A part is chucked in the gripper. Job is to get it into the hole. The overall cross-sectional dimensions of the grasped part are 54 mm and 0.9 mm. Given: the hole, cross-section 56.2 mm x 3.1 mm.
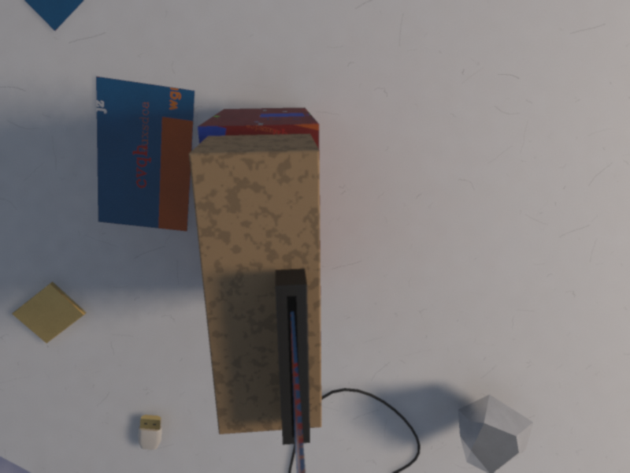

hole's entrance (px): (294, 371)
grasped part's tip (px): (294, 387)
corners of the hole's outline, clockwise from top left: (286, 296), (296, 295), (300, 436), (292, 437)
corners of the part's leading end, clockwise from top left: (290, 315), (293, 315), (298, 450), (295, 450)
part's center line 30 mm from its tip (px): (299, 464)
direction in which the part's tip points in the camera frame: [-0.08, -0.34, 0.94]
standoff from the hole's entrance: 9 mm
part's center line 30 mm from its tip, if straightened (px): (299, 464)
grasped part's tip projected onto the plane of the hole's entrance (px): (293, 369)

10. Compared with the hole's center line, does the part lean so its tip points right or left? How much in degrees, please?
0°

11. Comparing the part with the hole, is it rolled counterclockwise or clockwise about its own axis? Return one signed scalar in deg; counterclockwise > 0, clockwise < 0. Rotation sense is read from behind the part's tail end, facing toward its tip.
0
